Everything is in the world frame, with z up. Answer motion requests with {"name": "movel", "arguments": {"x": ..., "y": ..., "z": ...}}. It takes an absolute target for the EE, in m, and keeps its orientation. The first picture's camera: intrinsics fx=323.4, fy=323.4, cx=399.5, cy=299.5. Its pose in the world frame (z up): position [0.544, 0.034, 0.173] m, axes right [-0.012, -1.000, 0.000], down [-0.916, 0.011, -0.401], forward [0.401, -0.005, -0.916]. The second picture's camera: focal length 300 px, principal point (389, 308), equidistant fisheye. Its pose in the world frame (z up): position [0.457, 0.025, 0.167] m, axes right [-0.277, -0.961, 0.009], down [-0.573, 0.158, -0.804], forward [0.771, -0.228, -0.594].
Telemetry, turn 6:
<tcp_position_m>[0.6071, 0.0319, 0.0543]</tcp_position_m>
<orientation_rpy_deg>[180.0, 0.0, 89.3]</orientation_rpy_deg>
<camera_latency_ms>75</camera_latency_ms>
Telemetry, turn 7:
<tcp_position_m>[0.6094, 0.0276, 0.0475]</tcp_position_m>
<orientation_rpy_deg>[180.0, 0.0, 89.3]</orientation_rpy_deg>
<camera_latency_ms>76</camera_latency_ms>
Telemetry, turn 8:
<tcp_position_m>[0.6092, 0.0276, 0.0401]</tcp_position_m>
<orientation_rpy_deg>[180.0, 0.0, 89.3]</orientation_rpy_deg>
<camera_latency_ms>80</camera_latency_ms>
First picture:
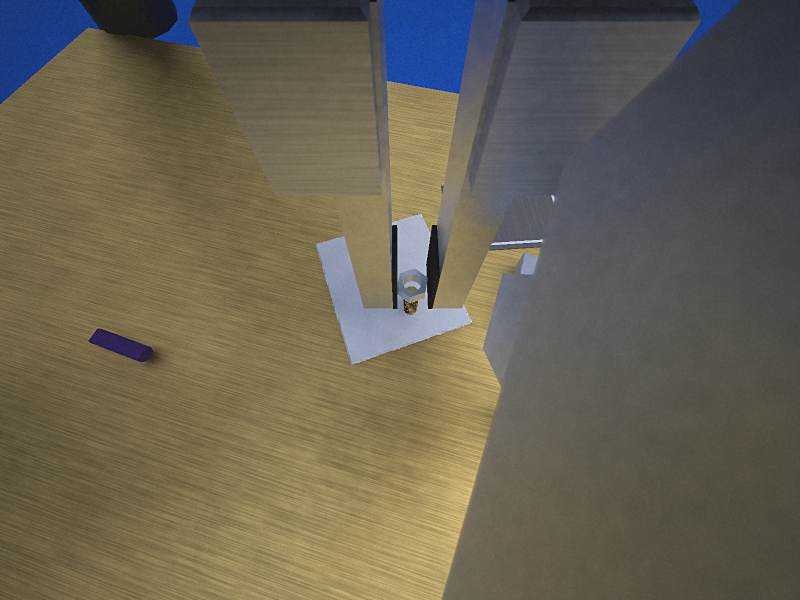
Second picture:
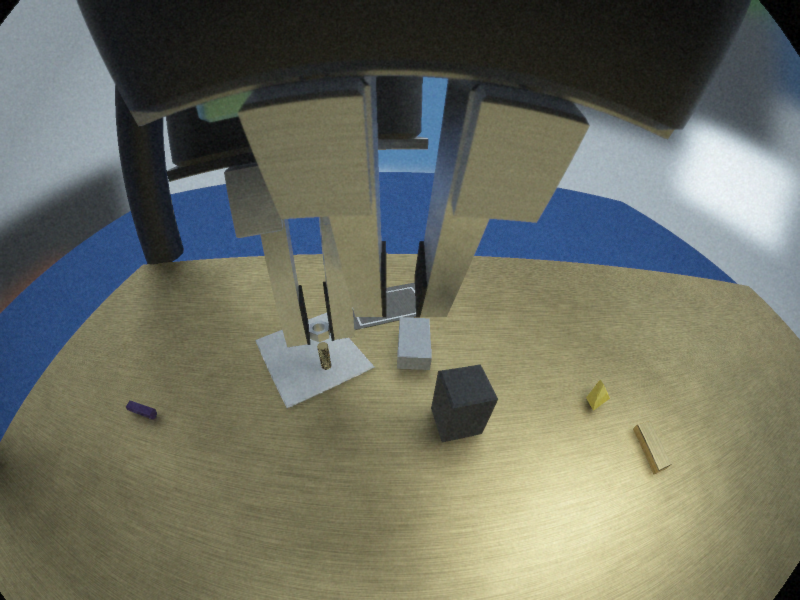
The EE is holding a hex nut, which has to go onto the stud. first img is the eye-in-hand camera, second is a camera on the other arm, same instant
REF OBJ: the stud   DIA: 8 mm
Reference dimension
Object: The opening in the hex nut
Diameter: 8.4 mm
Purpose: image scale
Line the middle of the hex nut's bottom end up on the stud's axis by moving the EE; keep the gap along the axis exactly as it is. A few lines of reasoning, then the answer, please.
Now at [0.6092, 0.0276, 0.0401]
Move by [0.0042, -0.0002, 0.0000]
x: 0.6092 + 0.0042 = 0.6134
y: 0.0276 - 0.0002 = 0.0274
z: 0.0401 + 0.0000 = 0.0401
Final answer: {"name": "movel", "arguments": {"x": 0.6134, "y": 0.0274, "z": 0.0401}}
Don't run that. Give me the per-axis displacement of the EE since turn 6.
[0.0021, -0.0043, -0.0142]
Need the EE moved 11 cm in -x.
{"name": "movel", "arguments": {"x": 0.4992, "y": 0.0276, "z": 0.0401}}
